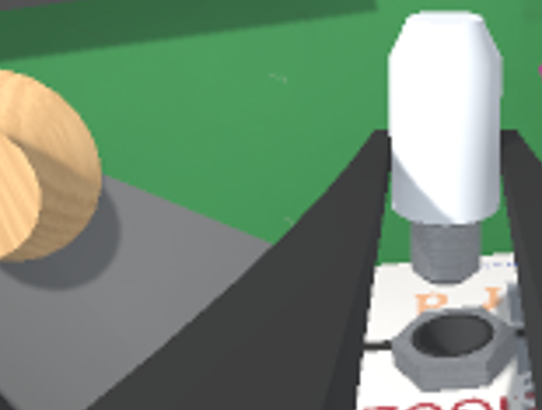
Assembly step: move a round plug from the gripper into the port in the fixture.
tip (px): [445, 274]
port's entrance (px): [452, 334]
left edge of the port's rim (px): [418, 338]
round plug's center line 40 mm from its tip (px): [445, 62]
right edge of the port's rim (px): [486, 330]
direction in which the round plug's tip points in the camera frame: [0.00, 0.96, 0.28]
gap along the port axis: 12.4 mm
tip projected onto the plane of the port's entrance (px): [452, 334]
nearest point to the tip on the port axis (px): [445, 274]
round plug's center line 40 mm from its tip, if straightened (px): [422, 62]
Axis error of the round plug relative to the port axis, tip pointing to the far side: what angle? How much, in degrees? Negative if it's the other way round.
0.8
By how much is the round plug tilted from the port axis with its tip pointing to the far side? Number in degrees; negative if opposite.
0.8
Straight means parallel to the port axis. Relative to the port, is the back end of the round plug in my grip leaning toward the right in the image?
Yes
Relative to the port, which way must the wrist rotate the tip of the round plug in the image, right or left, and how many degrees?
Right, 5.6 degrees
